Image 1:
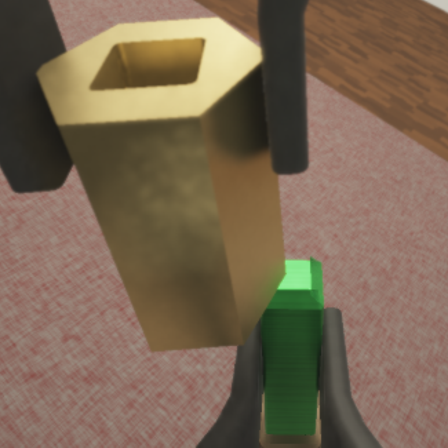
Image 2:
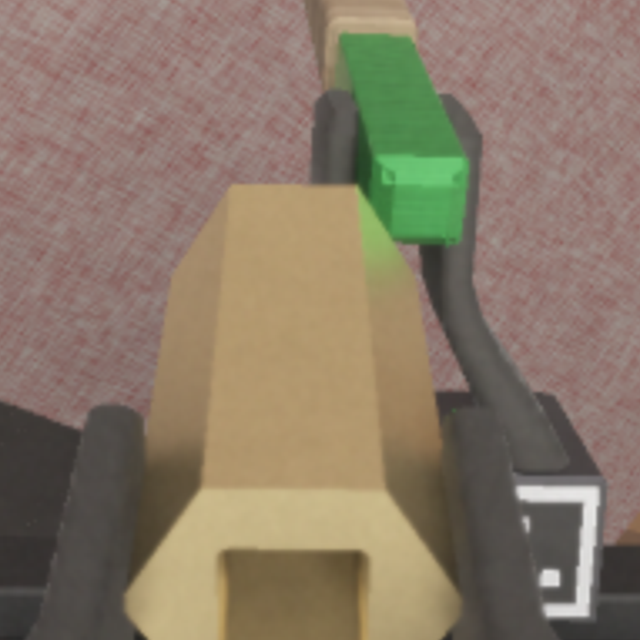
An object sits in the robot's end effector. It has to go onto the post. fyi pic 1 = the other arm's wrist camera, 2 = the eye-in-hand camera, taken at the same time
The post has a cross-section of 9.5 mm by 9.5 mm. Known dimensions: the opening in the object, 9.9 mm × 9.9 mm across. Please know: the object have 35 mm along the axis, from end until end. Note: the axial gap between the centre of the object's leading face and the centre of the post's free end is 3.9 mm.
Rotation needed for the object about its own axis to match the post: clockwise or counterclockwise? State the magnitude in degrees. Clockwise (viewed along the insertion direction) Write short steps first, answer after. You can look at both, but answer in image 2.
Across its leading end, its midline runs from (179, 273) to (407, 274)
Matched to the post, that would run from (179, 267) to (407, 280)
So it's rolled about 4° counterclockwise
=> Clockwise, 4°
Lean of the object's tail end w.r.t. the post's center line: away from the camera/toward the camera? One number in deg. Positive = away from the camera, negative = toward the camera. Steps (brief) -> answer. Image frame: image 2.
Leading end at (293, 274)
30 mm back along its center line: (293, 540)
If it were straight, that would be at (318, 510)
The difference has a component of 26.1 px away from the camera
At about 11.92 px/mm, that's 26.1 / 11.92 = 2.2 mm
Its tail end leans asin(2.2 / 30) = 4° that way, so its leading end points toward the camera
=> 4
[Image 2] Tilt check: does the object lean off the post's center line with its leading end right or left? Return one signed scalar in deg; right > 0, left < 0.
4
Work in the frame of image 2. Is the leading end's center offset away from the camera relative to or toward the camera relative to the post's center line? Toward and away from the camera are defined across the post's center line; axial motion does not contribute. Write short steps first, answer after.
Image 2: leading end at (293, 274), post at (420, 210)
Image 1: leading end at (205, 281), post at (292, 274)
Let g be the gap along the axis, d the offset away from image 2's camera, and s the offset to the right in image 2
s ≈ -13.1 mm
In image 2 it looks 1.9 mm out along the axis: 0.5 g + 0.86 d + 0.1 s = 1.9
In image 1 it looks -1.1 mm out along the axis: 0.66 g - 0.72 d + 0.2 s = -1.1
Solving: g = 3.9 mm, d = 1.5 mm
=> Away
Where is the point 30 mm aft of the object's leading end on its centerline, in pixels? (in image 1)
(162, 104)
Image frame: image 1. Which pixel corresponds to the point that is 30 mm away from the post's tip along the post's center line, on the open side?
(295, 103)
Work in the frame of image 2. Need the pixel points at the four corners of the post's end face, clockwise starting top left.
(384, 173), (464, 175), (456, 247), (377, 245)
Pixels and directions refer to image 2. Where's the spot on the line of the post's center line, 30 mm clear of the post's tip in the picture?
(490, 416)
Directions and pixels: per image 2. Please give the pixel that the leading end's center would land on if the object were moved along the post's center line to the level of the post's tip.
(291, 252)
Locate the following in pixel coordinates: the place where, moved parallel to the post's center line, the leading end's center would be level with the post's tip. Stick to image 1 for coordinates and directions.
(208, 299)
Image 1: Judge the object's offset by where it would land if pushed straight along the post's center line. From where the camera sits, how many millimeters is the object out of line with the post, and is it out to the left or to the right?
12.8 mm, to the left
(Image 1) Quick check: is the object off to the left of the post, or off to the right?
It's off to the left.
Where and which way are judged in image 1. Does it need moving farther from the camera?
Yes.
